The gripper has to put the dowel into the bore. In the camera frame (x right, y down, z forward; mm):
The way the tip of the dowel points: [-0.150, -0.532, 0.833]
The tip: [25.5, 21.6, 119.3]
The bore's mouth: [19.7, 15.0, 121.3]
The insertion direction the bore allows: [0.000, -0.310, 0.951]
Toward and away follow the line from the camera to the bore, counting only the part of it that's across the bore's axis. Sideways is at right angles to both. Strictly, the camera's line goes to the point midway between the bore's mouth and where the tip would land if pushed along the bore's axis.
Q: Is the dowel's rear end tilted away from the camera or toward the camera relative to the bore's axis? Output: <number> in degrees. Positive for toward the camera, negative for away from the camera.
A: -17
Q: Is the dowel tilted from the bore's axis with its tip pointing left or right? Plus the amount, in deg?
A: left, 3°
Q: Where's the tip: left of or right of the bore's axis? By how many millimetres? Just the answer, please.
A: right, 3.2 mm
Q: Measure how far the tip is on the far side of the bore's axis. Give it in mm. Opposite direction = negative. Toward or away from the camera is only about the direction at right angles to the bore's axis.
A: 7.4
